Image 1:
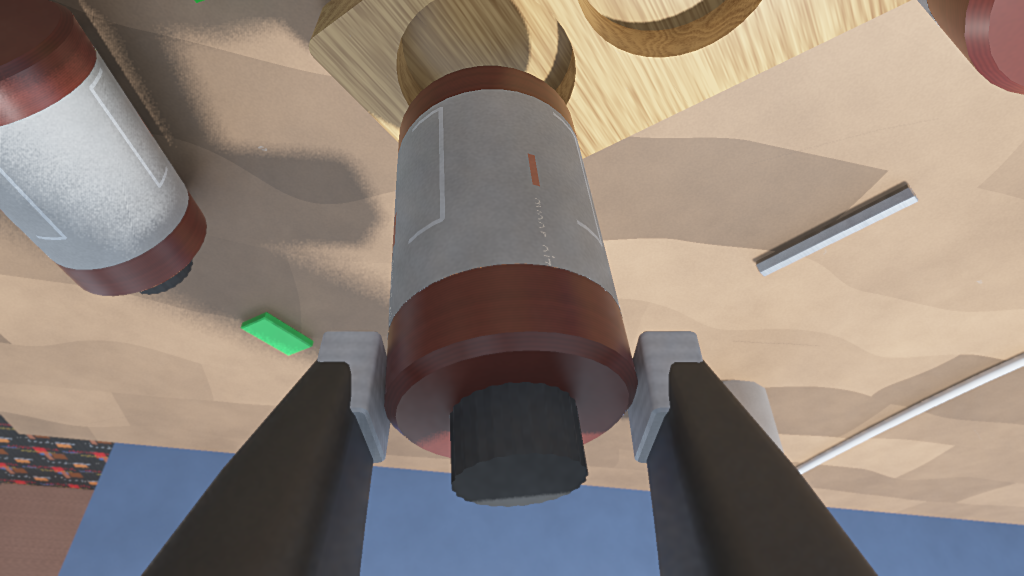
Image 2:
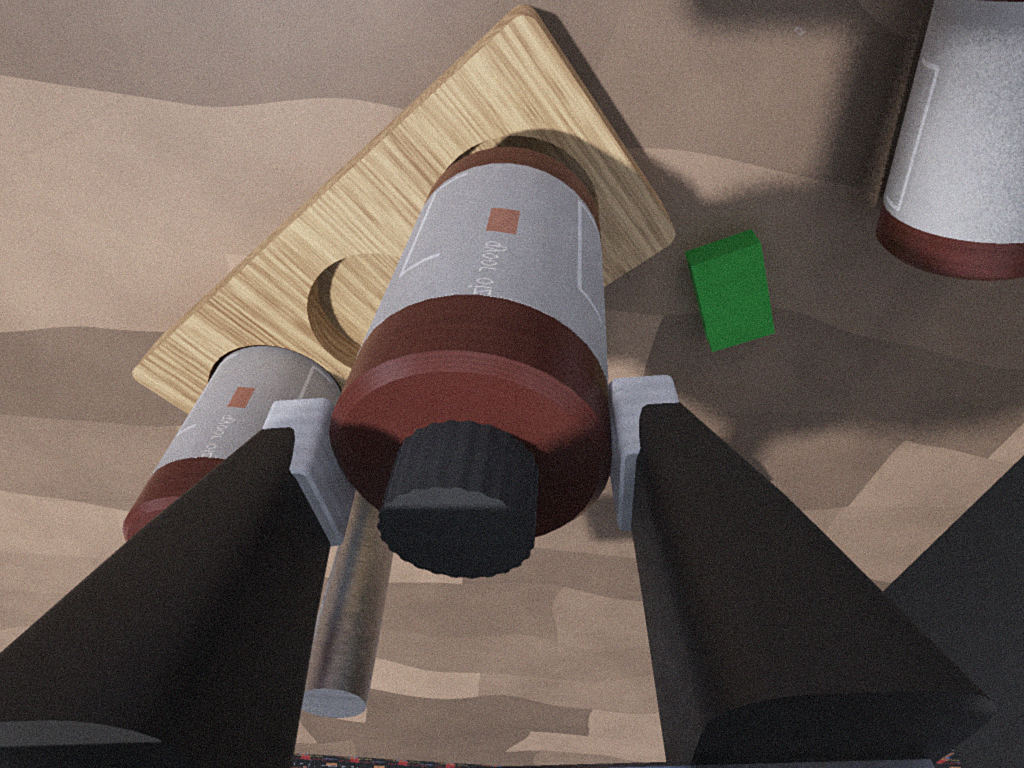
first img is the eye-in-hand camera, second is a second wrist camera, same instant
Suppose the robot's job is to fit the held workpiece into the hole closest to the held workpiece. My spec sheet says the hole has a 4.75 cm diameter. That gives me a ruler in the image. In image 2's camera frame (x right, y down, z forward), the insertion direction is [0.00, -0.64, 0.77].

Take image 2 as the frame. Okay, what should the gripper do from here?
Tilt the held workpiece's rear end 4.7° right, pivoting on its leading end. Shift the held workpiece 6.1 mm away from the camera. Then guide it straight in.
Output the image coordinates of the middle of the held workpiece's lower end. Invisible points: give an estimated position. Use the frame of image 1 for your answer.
(487, 140)
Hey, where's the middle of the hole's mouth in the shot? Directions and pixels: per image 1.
(486, 76)
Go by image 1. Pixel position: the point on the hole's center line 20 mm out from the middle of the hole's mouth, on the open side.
(484, 123)
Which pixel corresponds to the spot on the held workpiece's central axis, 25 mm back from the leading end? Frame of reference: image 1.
(493, 208)
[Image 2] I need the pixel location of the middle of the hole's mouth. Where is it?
(515, 222)
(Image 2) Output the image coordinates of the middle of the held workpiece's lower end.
(511, 232)
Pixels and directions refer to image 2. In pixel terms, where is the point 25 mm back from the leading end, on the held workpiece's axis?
(501, 287)
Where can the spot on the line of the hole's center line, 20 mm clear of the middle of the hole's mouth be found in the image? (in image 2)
(514, 257)
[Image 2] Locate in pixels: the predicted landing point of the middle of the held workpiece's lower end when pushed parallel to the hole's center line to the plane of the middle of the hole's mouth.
(511, 202)
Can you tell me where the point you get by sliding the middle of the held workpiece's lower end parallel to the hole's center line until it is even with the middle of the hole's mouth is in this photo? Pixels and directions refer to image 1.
(488, 96)
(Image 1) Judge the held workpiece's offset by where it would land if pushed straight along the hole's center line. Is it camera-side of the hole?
No.
